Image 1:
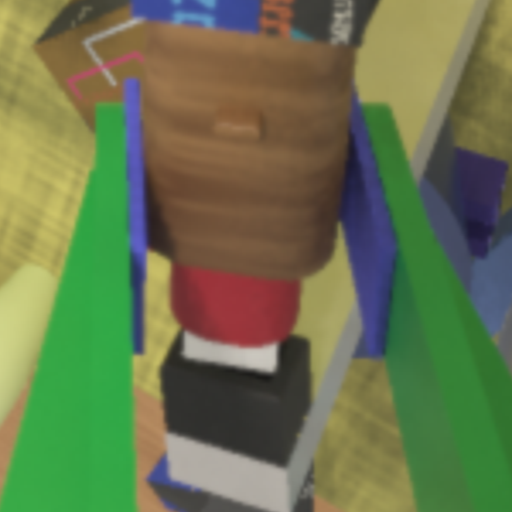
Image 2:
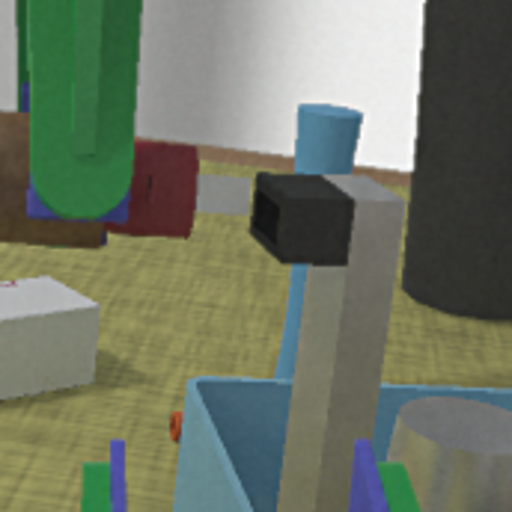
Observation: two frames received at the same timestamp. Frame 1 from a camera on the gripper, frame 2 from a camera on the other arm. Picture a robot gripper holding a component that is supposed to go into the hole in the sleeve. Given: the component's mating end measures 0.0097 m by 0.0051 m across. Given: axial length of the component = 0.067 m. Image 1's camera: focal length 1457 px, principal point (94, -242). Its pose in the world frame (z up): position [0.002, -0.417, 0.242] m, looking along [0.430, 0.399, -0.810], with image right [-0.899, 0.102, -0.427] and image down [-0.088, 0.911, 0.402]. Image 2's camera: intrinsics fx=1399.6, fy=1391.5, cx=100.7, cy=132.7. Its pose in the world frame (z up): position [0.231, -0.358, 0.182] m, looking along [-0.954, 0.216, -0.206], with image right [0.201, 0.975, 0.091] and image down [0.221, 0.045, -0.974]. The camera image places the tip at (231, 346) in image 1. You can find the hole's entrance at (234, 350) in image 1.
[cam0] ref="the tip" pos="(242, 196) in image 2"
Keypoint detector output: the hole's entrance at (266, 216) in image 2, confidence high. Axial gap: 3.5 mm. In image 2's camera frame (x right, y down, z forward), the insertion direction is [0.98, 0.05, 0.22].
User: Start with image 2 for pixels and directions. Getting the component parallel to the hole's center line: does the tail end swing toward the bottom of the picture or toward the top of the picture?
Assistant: Down
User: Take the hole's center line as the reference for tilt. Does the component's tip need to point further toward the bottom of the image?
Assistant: No
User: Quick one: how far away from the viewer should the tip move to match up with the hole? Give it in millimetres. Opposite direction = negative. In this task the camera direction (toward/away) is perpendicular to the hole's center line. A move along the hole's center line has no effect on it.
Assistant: 0
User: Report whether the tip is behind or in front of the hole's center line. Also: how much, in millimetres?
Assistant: 0 mm
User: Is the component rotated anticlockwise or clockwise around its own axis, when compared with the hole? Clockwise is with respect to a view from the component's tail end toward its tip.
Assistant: Anticlockwise
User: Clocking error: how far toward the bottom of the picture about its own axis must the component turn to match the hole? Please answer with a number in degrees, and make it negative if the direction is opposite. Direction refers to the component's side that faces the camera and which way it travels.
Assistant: 14
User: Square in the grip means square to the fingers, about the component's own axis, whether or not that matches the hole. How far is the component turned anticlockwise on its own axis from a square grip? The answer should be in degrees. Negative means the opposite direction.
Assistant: -12
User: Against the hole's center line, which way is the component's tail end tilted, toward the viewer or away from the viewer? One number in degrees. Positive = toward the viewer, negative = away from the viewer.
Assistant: -7
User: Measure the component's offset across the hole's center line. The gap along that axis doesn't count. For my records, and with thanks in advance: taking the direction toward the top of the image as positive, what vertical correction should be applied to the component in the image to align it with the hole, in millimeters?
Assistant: -3 mm
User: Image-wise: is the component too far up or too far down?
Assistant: Too far up
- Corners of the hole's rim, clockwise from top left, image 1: (200, 320), (286, 344), (269, 382), (181, 356)
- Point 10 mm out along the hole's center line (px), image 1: (228, 280)
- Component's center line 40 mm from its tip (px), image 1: (251, 48)
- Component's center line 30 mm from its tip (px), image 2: (29, 178)
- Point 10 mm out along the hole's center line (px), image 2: (198, 214)
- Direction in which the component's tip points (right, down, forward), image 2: [0.99, 0.09, 0.10]
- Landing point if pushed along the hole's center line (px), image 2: (266, 197)
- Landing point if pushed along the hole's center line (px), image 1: (233, 370)
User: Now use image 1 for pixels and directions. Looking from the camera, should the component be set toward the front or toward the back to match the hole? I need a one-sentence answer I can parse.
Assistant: It should be set toward the back.
